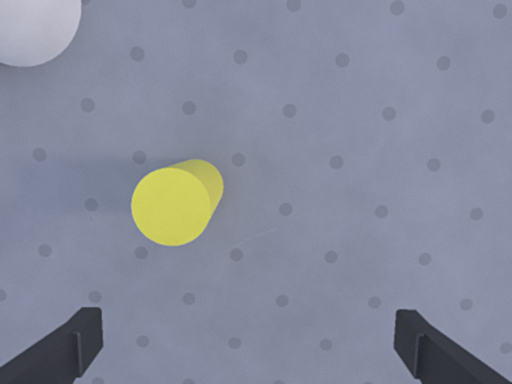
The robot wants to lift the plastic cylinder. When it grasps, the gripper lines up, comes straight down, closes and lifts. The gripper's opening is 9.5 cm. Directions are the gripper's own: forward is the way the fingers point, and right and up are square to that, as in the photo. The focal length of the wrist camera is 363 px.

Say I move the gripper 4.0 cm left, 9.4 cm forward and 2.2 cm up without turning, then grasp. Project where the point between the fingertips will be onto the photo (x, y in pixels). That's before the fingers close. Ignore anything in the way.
(181, 207)

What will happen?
It's held firmly, and lifts cleanly.

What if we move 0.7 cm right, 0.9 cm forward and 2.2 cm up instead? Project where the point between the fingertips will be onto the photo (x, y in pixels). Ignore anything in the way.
(269, 254)

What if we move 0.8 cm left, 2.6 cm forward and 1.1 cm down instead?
(228, 321)

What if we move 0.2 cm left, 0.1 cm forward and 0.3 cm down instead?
(244, 335)

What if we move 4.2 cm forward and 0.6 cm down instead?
(249, 291)

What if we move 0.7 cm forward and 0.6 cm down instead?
(249, 334)

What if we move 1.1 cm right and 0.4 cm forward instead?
(281, 322)

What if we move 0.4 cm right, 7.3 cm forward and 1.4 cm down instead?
(257, 281)
